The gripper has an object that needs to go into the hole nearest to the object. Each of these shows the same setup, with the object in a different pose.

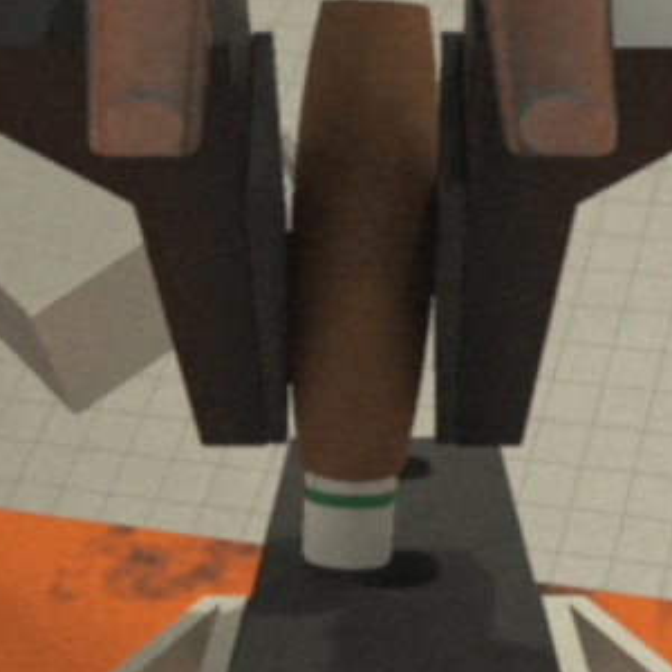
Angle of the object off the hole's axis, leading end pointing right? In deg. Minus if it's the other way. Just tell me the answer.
-3
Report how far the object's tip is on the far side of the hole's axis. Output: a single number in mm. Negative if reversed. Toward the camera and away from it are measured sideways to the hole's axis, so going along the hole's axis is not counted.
0
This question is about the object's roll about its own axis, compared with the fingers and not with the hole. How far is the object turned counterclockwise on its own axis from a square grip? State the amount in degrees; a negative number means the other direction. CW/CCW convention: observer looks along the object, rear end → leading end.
0
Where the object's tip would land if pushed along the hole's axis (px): (347, 568)
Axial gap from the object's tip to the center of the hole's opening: 1 mm

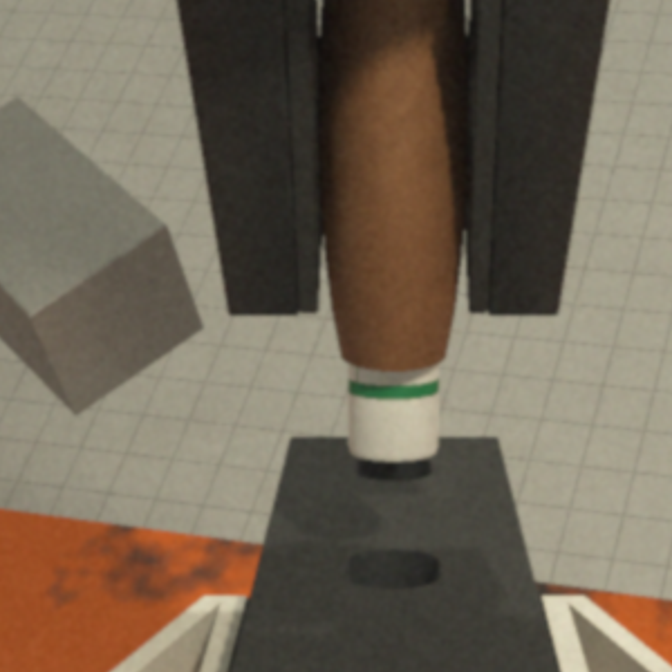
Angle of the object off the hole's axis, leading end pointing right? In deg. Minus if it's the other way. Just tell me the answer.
0
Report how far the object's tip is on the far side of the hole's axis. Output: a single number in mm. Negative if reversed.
0
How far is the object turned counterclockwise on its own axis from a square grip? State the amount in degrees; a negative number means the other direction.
0
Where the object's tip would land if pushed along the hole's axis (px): (393, 568)
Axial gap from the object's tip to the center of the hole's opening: 10 mm

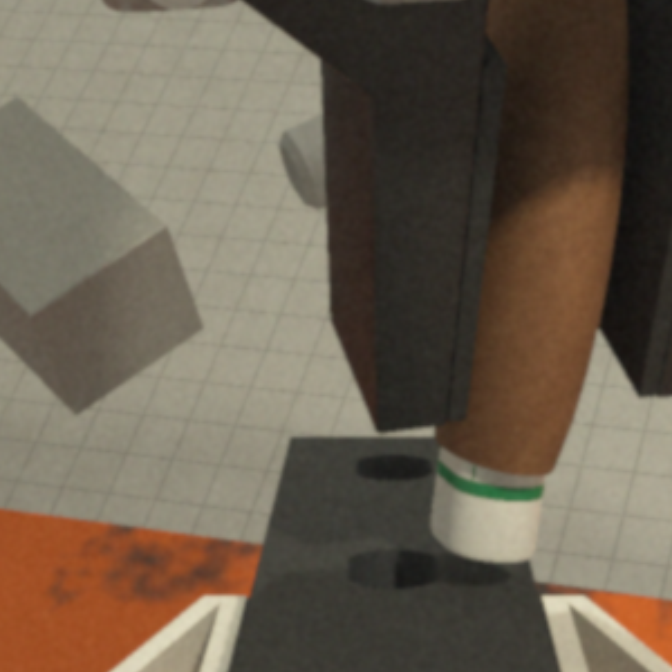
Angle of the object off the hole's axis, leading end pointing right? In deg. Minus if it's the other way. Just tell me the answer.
-7
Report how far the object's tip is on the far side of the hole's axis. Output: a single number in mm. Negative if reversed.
-4
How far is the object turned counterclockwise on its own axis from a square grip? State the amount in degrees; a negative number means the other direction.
0
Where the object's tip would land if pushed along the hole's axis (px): (480, 583)
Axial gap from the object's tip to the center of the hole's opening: 3 mm

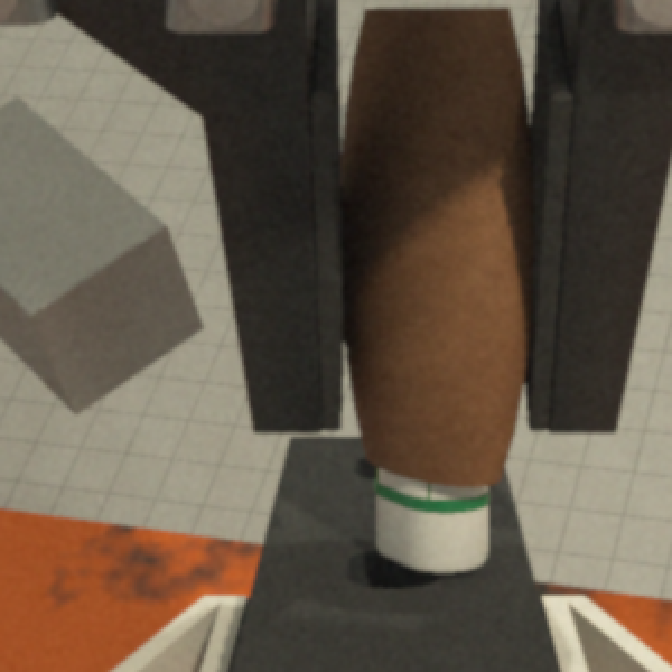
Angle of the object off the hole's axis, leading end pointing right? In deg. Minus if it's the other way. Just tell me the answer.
0
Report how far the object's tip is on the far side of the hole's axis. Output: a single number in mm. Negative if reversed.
1
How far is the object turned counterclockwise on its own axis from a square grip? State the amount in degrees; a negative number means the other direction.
31
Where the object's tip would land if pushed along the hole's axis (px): (431, 565)
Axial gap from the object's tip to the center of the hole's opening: 1 mm

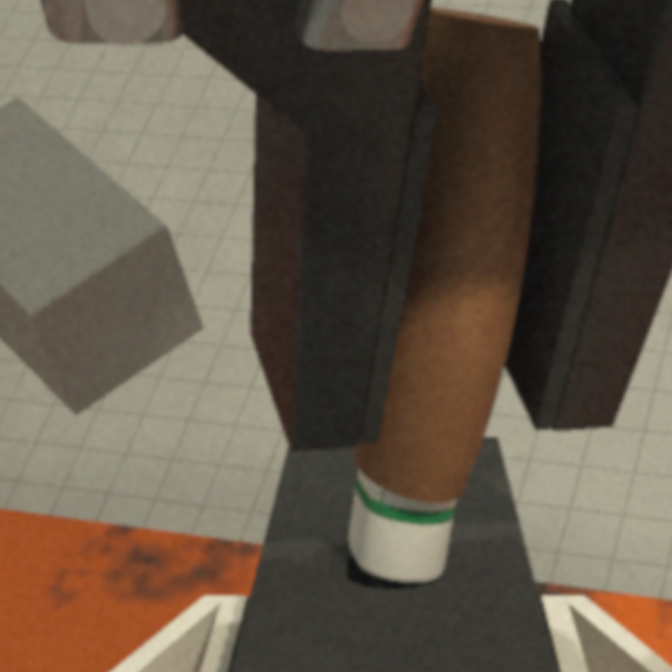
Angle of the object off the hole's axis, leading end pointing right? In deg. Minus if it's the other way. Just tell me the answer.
-8
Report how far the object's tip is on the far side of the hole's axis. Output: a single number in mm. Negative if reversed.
0
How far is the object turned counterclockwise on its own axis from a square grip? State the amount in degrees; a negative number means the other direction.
-6
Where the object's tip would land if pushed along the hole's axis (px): (394, 568)
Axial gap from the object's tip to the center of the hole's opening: 1 mm

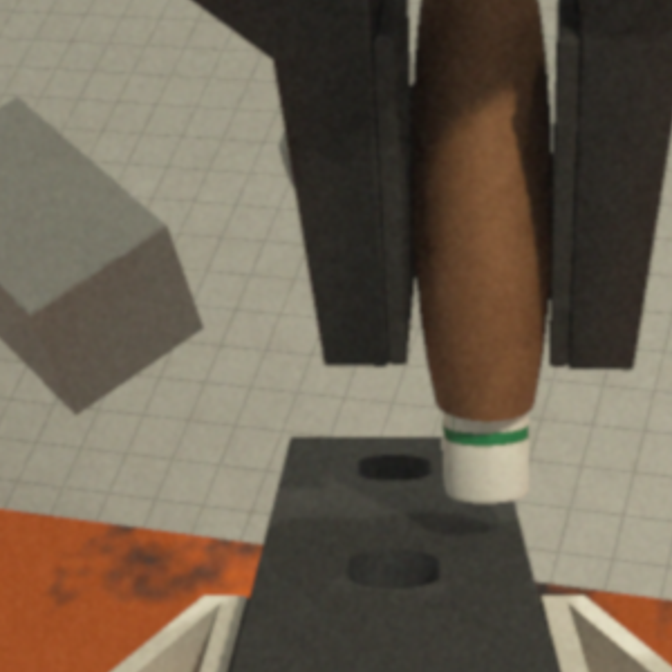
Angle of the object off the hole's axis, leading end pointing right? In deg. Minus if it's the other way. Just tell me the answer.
2
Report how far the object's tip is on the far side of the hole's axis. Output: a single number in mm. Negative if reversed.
10
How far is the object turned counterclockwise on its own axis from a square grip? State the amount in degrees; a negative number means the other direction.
5
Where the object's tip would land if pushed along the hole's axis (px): (485, 537)
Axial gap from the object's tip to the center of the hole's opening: 5 mm

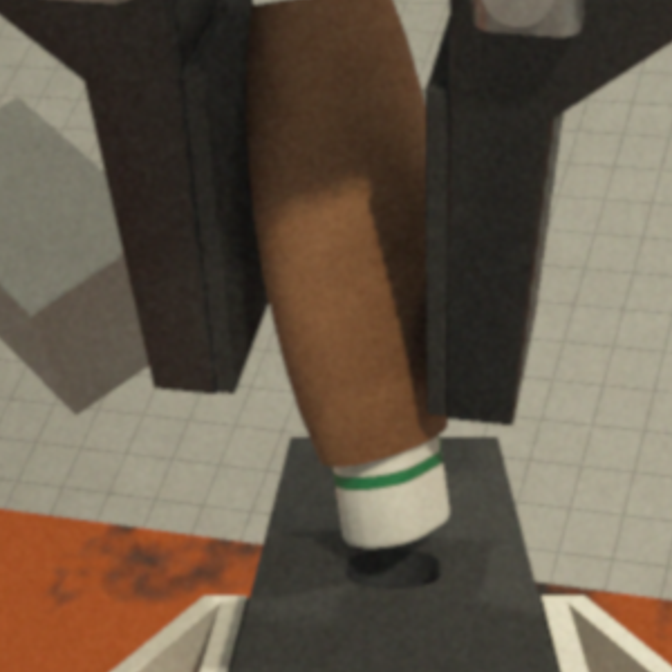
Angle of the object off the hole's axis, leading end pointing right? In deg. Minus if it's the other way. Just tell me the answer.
8
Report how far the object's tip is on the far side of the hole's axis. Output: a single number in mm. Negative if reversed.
4
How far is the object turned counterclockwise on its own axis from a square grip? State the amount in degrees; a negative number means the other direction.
-19
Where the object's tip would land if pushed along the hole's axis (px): (397, 554)
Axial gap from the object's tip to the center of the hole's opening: 2 mm

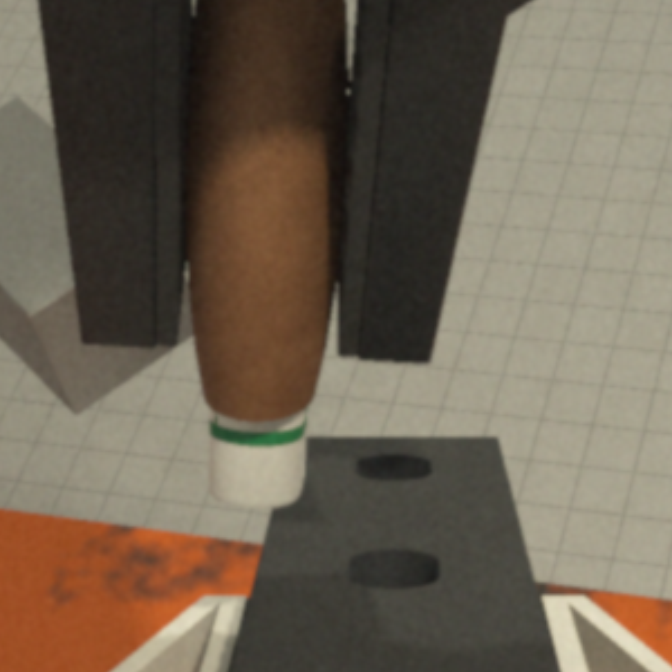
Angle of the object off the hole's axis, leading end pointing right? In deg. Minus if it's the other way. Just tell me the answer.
-3
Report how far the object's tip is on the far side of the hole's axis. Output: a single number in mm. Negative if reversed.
-6
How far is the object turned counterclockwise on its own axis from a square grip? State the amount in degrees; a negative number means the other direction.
-4
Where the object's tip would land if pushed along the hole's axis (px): (258, 591)
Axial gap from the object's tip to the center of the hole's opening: 9 mm
